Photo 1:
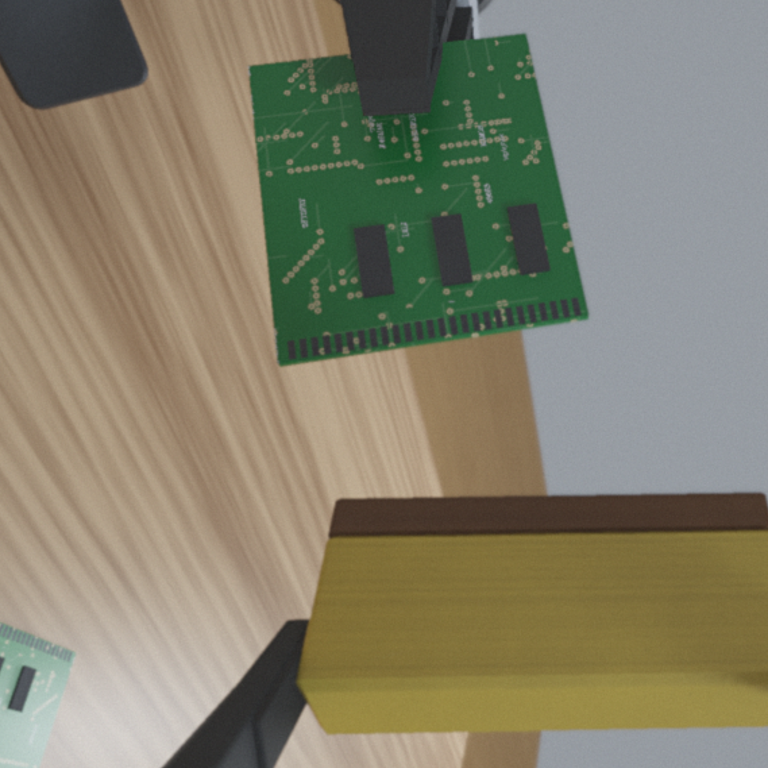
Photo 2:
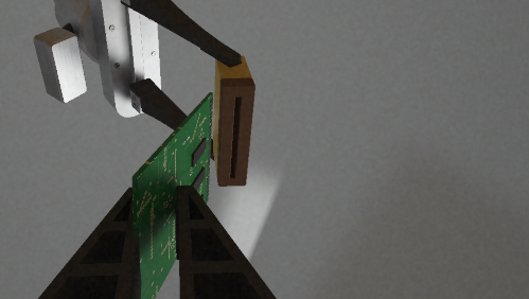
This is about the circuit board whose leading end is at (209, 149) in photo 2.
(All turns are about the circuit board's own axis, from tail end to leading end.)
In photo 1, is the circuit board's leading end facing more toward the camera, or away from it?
Toward
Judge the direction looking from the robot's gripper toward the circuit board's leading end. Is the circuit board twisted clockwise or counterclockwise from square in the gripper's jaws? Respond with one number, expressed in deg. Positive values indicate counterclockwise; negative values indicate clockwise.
-2
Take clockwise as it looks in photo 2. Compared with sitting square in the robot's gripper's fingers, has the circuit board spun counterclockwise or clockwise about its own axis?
Clockwise
